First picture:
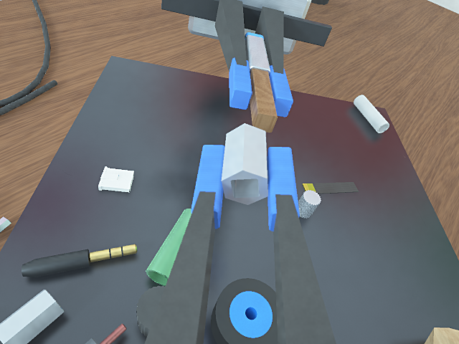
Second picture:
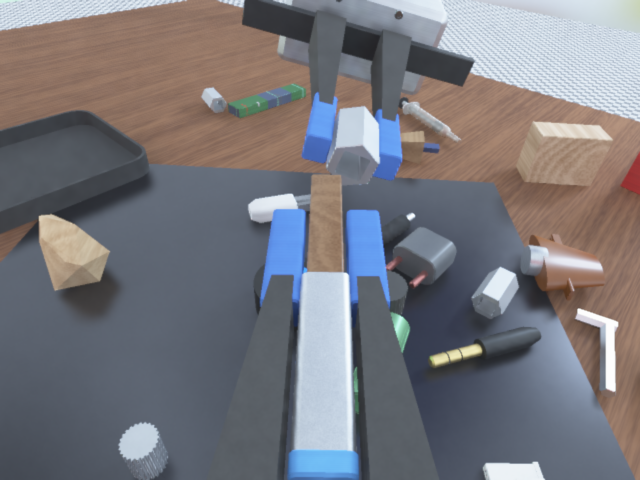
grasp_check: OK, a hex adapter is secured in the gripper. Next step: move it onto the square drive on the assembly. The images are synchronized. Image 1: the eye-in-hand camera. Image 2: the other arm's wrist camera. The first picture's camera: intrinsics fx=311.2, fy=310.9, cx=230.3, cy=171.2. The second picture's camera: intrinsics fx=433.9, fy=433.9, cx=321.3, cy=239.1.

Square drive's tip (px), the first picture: [264, 123]
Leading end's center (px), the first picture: [246, 140]
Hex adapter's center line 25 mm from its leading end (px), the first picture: [245, 182]
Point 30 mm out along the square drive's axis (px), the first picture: [271, 168]
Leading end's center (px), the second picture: [352, 166]
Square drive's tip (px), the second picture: [326, 186]
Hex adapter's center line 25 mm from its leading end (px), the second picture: [354, 130]
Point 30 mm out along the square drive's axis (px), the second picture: [326, 138]
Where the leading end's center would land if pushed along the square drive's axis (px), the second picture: [353, 189]
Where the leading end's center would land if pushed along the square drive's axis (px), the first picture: [245, 122]
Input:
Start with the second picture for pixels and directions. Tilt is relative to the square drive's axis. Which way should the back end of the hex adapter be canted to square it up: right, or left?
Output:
It should be canted left.
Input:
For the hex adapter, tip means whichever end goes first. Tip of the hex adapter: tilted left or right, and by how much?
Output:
Left by 4°
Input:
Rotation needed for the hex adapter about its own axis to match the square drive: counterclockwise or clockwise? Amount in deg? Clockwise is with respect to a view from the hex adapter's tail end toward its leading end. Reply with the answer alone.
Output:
Clockwise, 20°
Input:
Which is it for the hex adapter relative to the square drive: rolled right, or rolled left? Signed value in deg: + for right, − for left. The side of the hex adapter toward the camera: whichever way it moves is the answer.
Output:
20
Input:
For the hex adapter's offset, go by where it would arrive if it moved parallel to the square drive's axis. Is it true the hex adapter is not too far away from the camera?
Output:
No
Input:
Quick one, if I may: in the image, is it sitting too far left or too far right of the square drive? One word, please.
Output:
right
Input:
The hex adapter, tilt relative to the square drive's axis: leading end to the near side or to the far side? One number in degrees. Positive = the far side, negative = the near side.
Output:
0
